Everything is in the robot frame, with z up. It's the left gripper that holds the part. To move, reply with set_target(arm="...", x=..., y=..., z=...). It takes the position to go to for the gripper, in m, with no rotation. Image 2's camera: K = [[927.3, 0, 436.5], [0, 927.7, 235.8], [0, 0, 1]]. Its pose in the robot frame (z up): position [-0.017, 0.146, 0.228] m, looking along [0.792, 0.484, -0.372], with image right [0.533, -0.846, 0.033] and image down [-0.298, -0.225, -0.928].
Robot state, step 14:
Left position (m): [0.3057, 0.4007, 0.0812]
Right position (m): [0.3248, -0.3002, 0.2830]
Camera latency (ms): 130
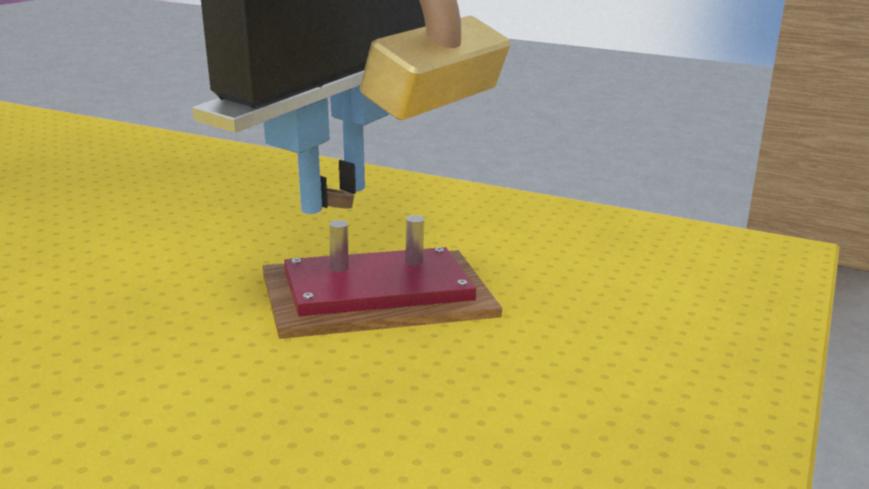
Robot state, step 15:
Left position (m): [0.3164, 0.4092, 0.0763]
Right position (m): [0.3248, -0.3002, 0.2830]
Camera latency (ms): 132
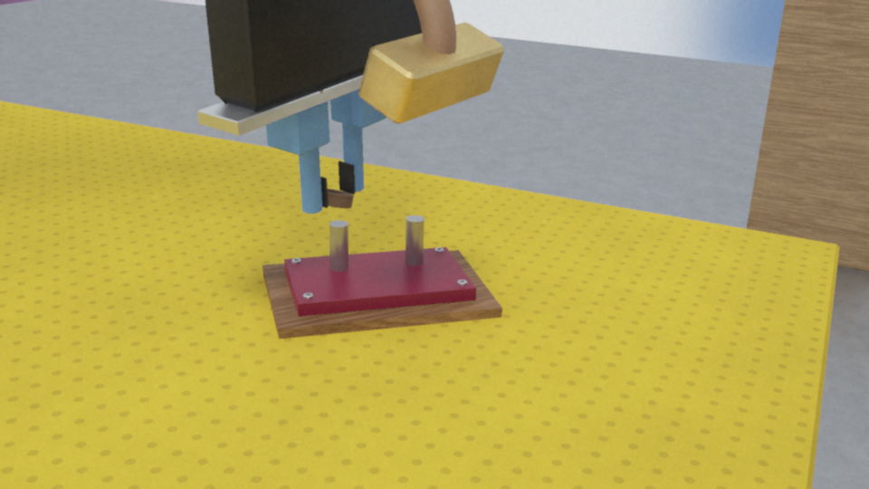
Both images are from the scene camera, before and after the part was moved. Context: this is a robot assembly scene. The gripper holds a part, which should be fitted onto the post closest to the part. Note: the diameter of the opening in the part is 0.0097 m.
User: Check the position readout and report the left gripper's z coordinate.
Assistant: 0.0763 m
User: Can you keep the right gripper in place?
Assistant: set_target(arm="right", x=0.3248, y=-0.3002, z=0.2830)
